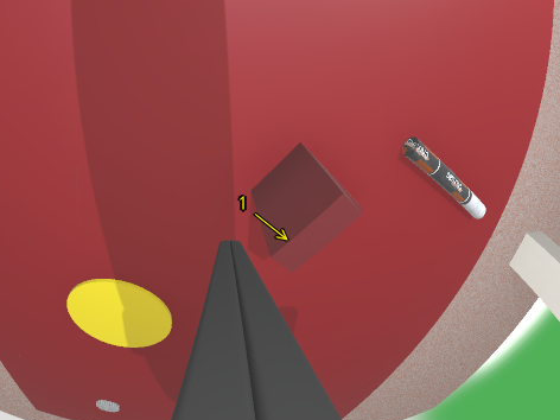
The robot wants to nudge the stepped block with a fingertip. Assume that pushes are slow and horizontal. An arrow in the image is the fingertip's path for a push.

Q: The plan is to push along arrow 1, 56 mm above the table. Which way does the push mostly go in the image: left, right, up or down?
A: right

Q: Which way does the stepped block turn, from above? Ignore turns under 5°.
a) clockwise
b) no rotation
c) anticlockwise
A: c
